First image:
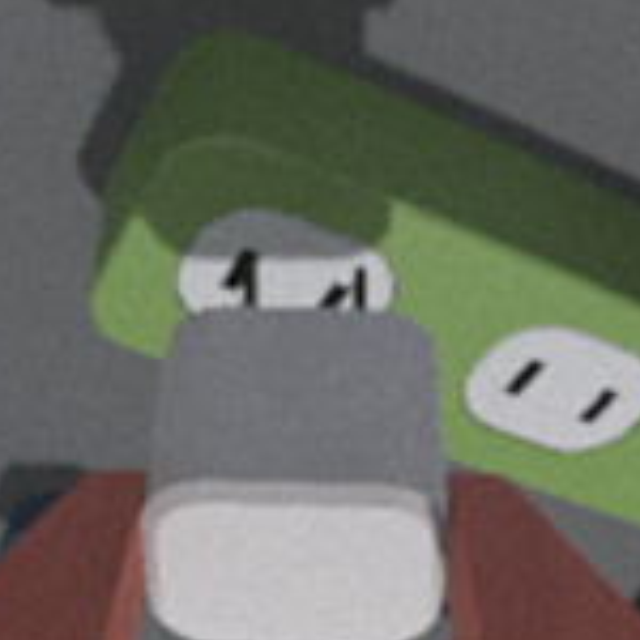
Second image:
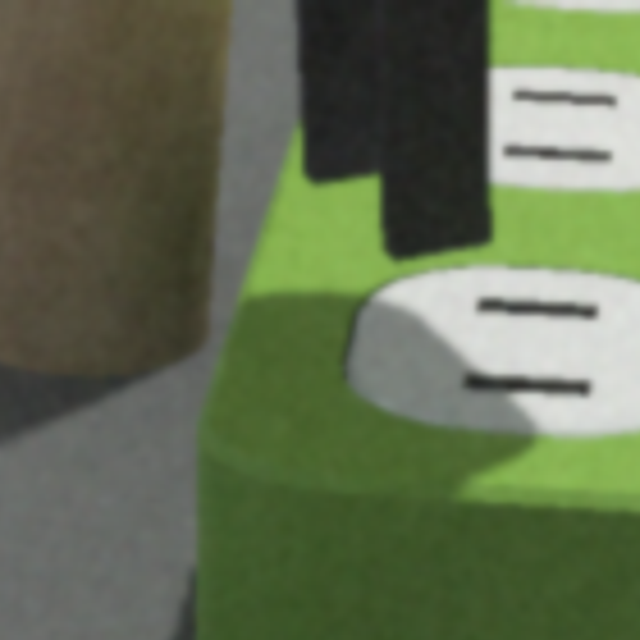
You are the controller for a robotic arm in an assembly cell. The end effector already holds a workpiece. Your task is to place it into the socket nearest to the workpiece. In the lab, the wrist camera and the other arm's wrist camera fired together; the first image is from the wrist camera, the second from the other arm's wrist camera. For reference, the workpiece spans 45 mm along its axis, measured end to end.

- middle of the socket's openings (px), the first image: (285, 287)
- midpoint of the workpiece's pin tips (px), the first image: (305, 283)
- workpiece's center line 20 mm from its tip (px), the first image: (300, 399)
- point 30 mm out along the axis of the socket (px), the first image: (283, 469)
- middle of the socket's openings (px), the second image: (532, 345)
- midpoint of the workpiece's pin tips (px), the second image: (395, 214)
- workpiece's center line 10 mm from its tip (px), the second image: (391, 46)
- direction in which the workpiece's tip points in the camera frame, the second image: [0.01, 0.81, 0.59]
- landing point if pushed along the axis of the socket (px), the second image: (392, 345)
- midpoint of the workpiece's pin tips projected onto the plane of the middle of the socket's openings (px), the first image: (305, 239)
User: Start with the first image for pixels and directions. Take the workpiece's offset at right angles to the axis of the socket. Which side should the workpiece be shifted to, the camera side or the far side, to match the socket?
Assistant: The far side, 8.1 mm.
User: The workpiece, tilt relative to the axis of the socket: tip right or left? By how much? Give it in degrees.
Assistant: 1.5 degrees right
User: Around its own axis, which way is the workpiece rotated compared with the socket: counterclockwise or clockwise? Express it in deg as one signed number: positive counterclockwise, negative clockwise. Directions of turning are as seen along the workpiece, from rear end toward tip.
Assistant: 26.5
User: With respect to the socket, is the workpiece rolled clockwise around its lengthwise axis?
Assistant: no
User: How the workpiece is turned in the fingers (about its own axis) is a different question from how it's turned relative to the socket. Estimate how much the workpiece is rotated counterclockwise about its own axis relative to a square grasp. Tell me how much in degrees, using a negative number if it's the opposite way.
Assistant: 0.0
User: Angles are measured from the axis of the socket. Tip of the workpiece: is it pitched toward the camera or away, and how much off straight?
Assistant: Away, 4.0°
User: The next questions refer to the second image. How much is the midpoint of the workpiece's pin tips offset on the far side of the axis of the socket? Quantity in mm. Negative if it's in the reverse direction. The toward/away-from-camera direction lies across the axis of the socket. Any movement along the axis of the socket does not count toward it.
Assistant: -1.0
